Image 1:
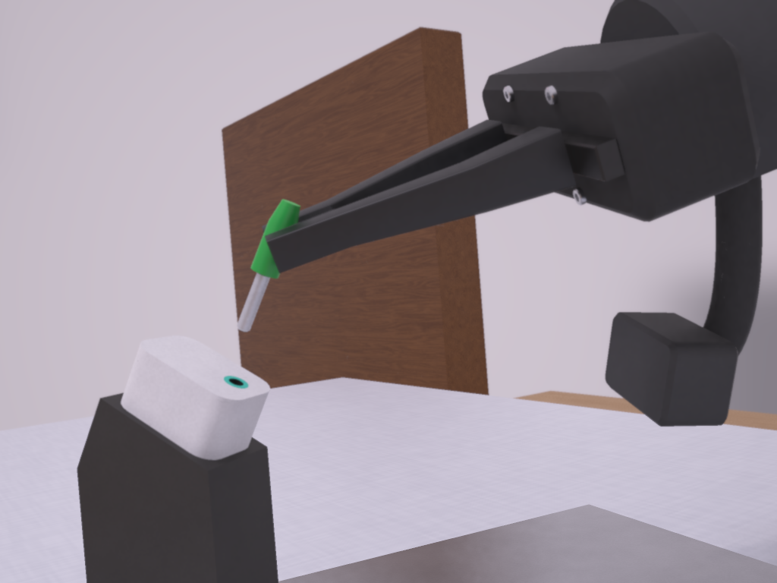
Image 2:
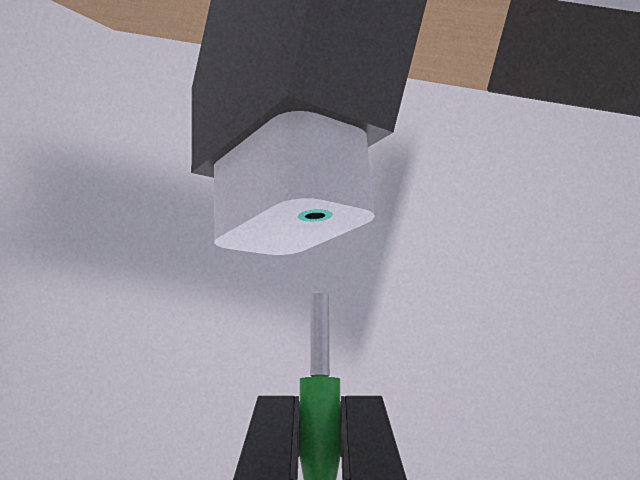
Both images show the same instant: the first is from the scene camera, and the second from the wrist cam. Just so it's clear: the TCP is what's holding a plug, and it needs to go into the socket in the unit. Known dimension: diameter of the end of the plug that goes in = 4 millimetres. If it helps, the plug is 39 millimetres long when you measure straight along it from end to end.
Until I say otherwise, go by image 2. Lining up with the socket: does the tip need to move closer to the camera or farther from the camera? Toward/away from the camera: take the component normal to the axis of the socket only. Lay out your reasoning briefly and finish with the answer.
Image 2: tip at (319, 292), socket at (315, 215)
Image 1: tip at (242, 329), socket at (236, 382)
Let g be the gap along the axis, d the offset away from image 2's camera, and s the offset to the right in image 2
s ≈ 0.0 mm
In image 2 it looks 16.4 mm out along the axis: 0.94 g + 0.34 d = 16.4
In image 1 it looks -3.5 mm across the axis (right is positive): -0.99 d + 0.15 s = -3.5
Solving: g = 16.2 mm, d = 3.5 mm
Answer: closer

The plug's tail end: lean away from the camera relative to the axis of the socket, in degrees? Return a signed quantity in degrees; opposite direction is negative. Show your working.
If it were straight, the plug would be seen about 78° from end-on
It's seen about 77° from end-on
Its tail end leans 78 - 77 = 1° closer to the camera, so its tip points farther from the camera
Answer: -1

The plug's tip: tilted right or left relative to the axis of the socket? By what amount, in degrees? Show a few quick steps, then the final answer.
Tip at (319, 292)
30 mm back along its center line: (319, 440)
If it were straight, that would be at (329, 440)
The difference has a component of 9.6 px left
At about 5.05 px/mm, that's 9.6 / 5.05 = 1.9 mm
Its tail end leans asin(1.9 / 30) = 4° that way, so its tip points right
Answer: right, 4 degrees

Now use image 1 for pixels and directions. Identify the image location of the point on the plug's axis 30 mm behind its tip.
(279, 233)

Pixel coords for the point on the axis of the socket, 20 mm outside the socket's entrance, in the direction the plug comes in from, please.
(258, 321)

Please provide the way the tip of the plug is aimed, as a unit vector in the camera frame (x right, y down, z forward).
[-0.38, 0.91, 0.15]

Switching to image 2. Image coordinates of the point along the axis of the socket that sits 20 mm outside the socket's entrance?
(321, 307)

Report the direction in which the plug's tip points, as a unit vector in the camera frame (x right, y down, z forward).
[0.00, -0.95, 0.32]

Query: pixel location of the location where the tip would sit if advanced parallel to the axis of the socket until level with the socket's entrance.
(315, 221)

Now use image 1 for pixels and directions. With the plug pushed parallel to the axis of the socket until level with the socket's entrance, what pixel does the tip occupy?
(224, 378)

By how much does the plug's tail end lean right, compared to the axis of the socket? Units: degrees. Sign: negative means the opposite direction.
1

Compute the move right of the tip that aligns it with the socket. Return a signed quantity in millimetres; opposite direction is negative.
3.5

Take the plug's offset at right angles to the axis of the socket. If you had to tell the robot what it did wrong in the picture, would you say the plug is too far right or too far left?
I'd say it's too far left.
